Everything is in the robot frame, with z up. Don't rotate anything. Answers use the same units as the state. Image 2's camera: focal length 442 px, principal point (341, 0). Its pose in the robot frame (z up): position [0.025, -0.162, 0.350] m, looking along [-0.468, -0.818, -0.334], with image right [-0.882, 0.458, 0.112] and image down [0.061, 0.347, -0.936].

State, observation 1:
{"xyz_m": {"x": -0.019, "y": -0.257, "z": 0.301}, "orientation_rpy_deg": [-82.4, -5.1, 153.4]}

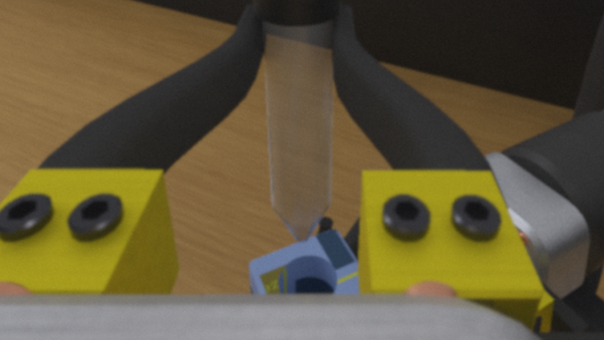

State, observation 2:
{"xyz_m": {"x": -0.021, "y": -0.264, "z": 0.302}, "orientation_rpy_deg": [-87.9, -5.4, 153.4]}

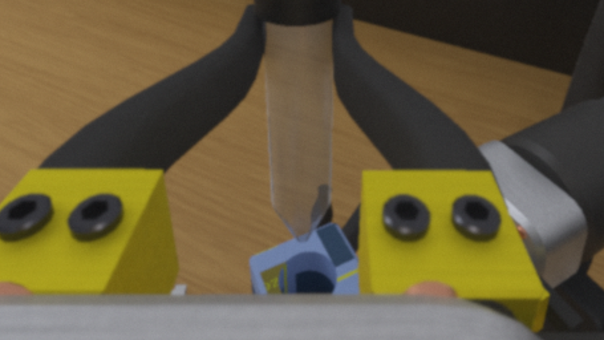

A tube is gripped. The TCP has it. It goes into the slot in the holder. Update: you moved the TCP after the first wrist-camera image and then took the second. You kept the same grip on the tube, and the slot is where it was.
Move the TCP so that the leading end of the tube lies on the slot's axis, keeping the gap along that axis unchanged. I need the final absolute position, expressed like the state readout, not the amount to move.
{"x": -0.021, "y": -0.259, "z": 0.302}
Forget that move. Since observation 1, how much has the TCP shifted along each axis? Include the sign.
{"x": -0.002, "y": -0.007, "z": 0.001}
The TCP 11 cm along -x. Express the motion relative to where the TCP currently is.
{"x": -0.110, "y": 0.000, "z": 0.000}
